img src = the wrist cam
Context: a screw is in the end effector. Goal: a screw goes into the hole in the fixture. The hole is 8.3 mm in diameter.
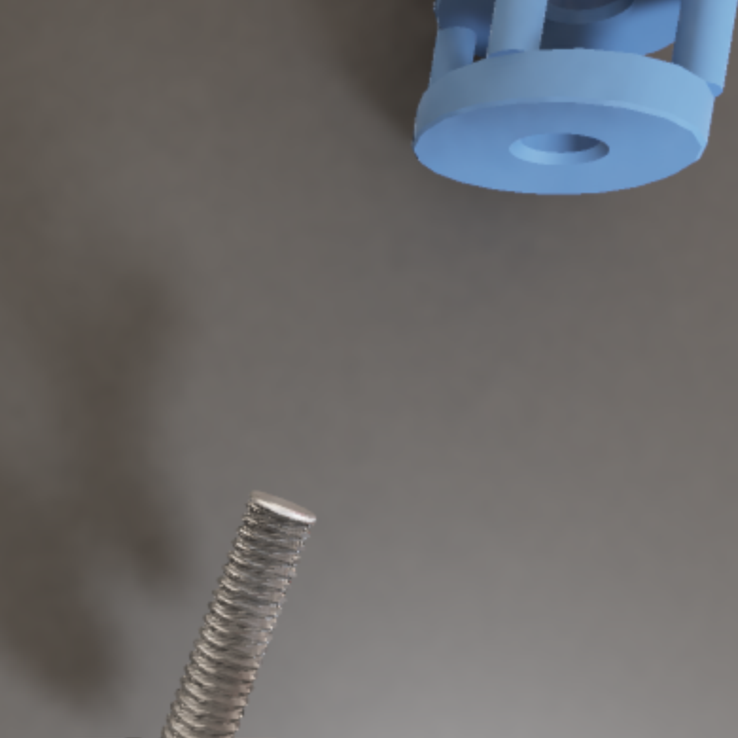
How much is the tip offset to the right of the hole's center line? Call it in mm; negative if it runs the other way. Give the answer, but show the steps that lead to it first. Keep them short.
Tip at (283, 503), hole at (558, 149)
Gap along the axis ≈ 44.5 mm
Pushed straight in, it lands at (348, 101)
Its miss has a component of 215.3 px left
Scale that way ≈ 9.33 px/mm
Offset = 215.3 / 9.33 = 23.1 mm
Final answer: -23.1
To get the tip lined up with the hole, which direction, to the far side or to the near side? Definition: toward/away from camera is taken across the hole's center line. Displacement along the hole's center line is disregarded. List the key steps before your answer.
Tip at (283, 503), hole at (558, 149)
Gap along the axis ≈ 44.5 mm
Pushed straight in, it lands at (348, 101)
Its miss has a component of 35.8 px to the near side
Scale that way ≈ 3.33 px/mm
Offset = 35.8 / 3.33 = 10.8 mm
Final answer: Far side
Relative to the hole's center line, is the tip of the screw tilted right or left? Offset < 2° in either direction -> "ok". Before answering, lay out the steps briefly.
Tip at (283, 503)
20 mm back along its center line: (220, 672)
If it were straight, that would be at (254, 682)
The difference has a component of 33.9 px left
At about 9.08 px/mm, that's 33.9 / 9.08 = 3.7 mm
Its back end leans asin(3.7 / 20) = 11° that way, so its tip points right
Final answer: Right
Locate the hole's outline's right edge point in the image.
(597, 152)
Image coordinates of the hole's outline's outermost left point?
(519, 147)
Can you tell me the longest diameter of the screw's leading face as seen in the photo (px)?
71 px
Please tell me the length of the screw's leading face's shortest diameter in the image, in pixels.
8 px
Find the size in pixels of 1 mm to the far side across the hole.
3.4
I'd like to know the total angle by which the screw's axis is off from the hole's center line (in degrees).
11°
